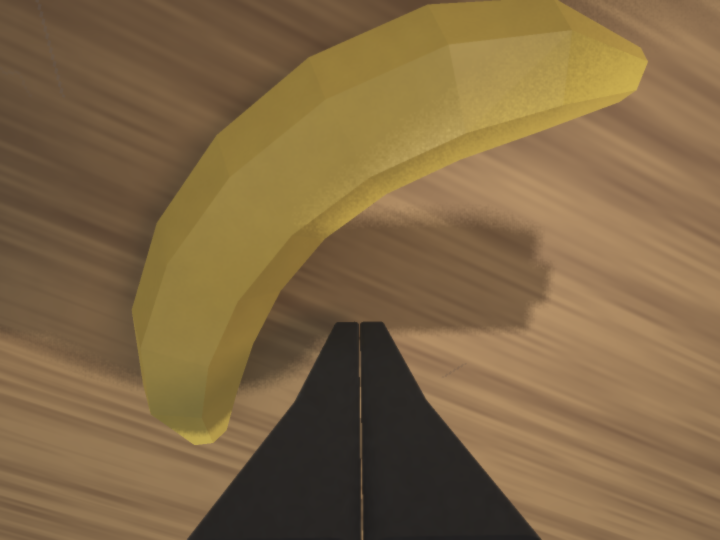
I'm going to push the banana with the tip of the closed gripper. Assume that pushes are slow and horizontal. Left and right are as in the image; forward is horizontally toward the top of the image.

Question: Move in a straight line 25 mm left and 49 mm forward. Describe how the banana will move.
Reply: It slides, and turns clockwise by about 30° (seen from above).
